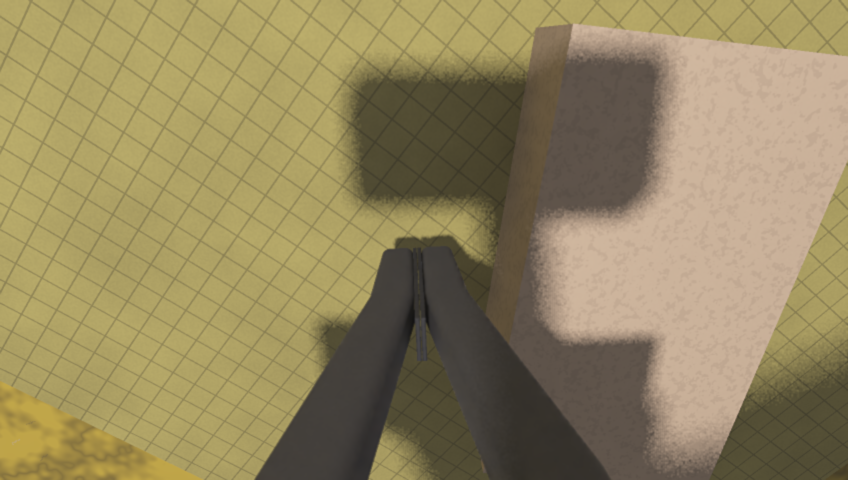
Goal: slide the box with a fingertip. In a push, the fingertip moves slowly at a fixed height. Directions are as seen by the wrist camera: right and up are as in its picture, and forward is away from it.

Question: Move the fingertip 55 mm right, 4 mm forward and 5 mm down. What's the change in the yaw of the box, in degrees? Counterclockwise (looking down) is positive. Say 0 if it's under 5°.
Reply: 0
